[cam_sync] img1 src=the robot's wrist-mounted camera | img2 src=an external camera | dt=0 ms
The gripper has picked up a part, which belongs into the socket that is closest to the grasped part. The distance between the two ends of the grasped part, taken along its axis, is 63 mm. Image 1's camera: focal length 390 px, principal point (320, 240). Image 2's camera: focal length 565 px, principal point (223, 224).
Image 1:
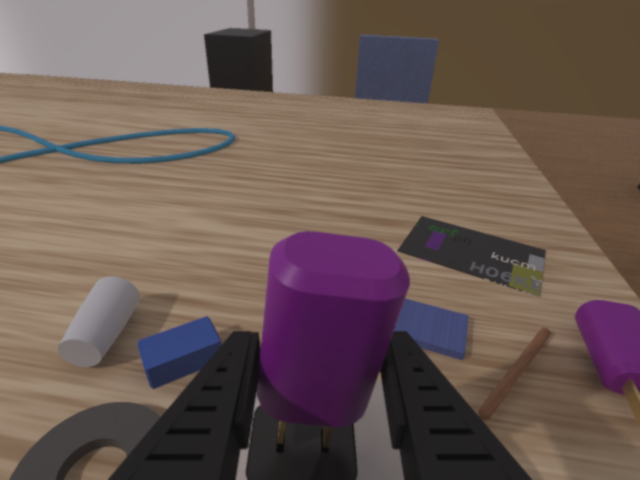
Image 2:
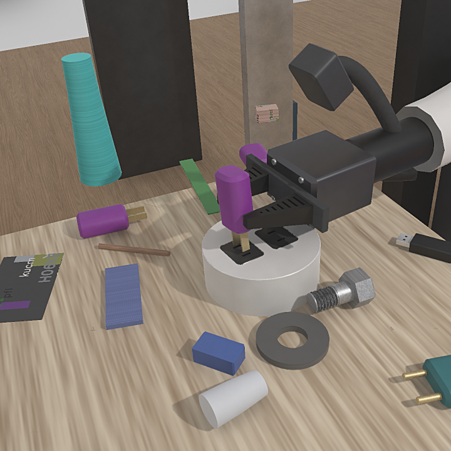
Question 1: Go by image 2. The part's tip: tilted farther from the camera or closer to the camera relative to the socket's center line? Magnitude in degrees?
Closer, 5.3°
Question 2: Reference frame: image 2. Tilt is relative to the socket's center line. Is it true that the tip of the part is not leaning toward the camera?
No
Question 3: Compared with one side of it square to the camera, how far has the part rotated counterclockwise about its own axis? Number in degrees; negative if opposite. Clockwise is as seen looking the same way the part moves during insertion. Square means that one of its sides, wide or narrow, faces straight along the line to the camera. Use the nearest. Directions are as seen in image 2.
+28.5
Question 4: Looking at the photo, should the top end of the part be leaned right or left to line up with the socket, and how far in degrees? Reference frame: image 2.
Right, 3.8°
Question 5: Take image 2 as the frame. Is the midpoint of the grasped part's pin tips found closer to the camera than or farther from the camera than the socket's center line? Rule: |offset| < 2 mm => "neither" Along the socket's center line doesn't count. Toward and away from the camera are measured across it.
neither
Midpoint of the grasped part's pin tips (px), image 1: (303, 435)
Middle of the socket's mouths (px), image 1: (302, 440)
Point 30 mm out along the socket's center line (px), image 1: (303, 373)
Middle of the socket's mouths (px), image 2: (241, 250)
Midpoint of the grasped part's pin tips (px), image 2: (241, 247)
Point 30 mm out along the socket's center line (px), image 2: (239, 217)
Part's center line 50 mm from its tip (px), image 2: (233, 188)
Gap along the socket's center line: 3 mm
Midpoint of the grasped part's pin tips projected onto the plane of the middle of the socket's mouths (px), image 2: (241, 250)
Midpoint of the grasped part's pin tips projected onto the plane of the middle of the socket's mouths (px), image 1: (303, 440)
